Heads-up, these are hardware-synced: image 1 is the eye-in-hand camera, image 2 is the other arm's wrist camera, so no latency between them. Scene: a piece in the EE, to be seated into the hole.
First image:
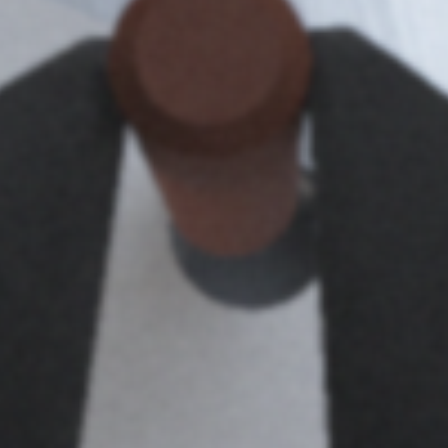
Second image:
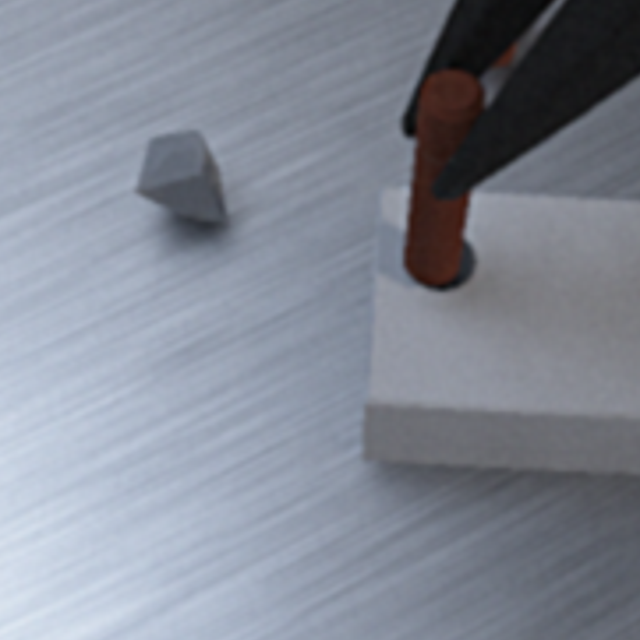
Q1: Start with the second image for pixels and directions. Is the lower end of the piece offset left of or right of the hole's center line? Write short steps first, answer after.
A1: Bottom at (430, 265), hole at (440, 260)
Gap along the axis ≈ 2.0 mm
Pushed straight in, it lands at (430, 270)
Its miss has a component of 9.2 px left
Scale that way ≈ 5.28 px/mm
Offset = 9.2 / 5.28 = 1.7 mm
Final answer: left
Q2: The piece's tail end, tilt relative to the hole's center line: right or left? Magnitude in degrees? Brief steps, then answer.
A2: Bottom at (430, 265)
50 mm back along its center line: (452, 101)
If it were straight, that would be at (444, 107)
The difference has a component of 7.9 px right
At about 6.19 px/mm, that's 7.9 / 6.19 = 1.3 mm
Its tail end leans asin(1.3 / 50) = 1° that way, so its bottom points left
Final answer: right, 1 degree
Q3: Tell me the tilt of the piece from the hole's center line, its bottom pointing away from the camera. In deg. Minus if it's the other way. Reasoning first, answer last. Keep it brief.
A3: Bottom at (430, 265)
50 mm back along its center line: (452, 101)
If it were straight, that would be at (444, 107)
The difference has a component of 7.1 px away from the camera
At about 4.93 px/mm, that's 7.1 / 4.93 = 1.4 mm
Its tail end leans asin(1.4 / 50) = 2° that way, so its bottom points towards the camera
Final answer: -2
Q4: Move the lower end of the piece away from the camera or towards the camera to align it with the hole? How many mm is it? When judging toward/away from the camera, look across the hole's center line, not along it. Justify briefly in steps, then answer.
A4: Bottom at (430, 265), hole at (440, 260)
Gap along the axis ≈ 2.0 mm
Pushed straight in, it lands at (430, 270)
Its miss has a component of 11.7 px towards the camera
Scale that way ≈ 4.51 px/mm
Offset = 11.7 / 4.51 = 2.6 mm
Final answer: away, 2.6 mm
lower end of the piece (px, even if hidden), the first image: (231, 192)
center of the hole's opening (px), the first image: (252, 228)
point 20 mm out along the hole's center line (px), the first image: (244, 185)
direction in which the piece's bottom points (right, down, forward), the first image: [0.00, 0.32, 0.95]
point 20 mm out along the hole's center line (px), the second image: (446, 203)
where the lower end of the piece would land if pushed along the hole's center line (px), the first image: (232, 196)
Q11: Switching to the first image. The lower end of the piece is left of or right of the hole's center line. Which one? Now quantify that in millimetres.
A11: left, 1.6 mm
